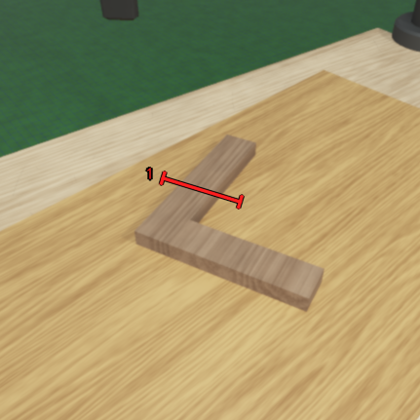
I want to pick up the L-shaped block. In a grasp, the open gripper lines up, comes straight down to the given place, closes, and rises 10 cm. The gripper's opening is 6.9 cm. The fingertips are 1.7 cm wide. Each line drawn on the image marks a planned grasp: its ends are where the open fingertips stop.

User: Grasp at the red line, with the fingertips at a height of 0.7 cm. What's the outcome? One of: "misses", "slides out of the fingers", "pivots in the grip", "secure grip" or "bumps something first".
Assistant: secure grip
